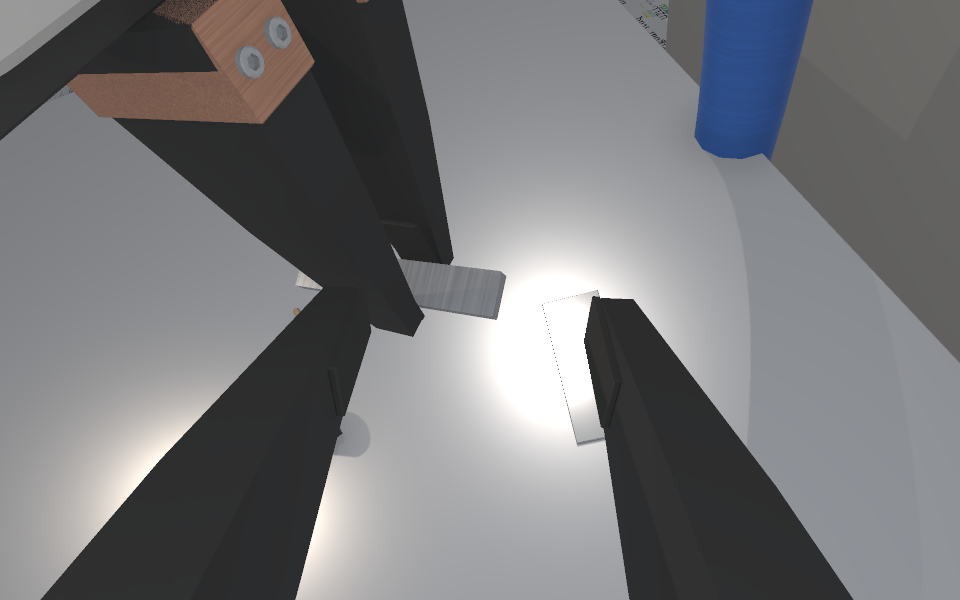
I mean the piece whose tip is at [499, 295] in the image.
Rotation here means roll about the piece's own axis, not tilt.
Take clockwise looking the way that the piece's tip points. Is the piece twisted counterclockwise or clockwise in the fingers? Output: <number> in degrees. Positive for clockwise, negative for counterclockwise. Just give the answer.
21

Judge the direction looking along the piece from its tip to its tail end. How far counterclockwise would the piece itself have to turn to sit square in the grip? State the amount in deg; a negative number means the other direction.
-21

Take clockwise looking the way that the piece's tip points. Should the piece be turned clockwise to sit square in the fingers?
No

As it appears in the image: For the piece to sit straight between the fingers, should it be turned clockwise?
Yes
